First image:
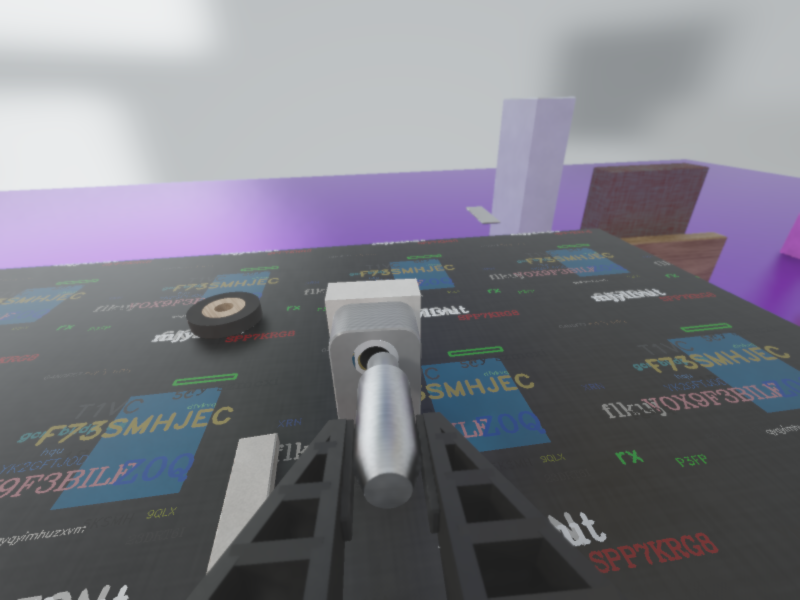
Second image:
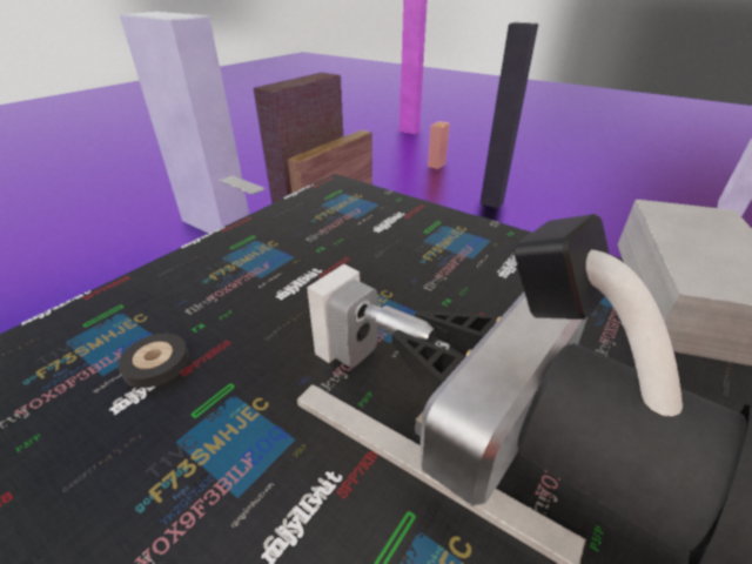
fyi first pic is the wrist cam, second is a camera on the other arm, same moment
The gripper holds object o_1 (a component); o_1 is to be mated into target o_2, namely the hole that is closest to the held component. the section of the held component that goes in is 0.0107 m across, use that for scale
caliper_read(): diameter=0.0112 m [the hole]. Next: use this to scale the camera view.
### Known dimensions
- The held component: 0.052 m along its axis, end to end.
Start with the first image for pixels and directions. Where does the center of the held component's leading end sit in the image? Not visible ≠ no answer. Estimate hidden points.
x=382, y=363
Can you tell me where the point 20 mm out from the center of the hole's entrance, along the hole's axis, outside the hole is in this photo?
x=376, y=398
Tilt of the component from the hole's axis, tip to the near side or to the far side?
Far side
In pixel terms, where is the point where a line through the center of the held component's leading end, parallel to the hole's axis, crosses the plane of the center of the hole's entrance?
x=382, y=358
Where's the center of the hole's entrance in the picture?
x=375, y=358
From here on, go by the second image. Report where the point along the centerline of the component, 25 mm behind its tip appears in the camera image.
x=396, y=322
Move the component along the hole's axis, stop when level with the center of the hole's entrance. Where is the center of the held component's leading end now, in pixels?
x=365, y=309
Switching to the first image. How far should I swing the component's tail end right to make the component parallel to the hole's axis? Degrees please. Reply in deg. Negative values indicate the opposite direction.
1
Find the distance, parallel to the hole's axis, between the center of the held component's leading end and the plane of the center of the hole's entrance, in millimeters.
3 mm
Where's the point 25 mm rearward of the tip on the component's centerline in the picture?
x=384, y=409
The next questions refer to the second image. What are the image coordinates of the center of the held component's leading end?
x=368, y=310
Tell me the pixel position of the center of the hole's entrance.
x=362, y=310
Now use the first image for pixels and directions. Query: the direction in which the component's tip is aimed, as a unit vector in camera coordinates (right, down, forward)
[-0.06, -0.37, 0.93]
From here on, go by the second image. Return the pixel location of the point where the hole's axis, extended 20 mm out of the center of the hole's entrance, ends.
x=385, y=323
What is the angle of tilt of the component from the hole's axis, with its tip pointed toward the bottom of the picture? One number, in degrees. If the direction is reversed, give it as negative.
4
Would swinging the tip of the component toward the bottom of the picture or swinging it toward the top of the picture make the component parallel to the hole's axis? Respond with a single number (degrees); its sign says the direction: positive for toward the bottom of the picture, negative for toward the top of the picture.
-4
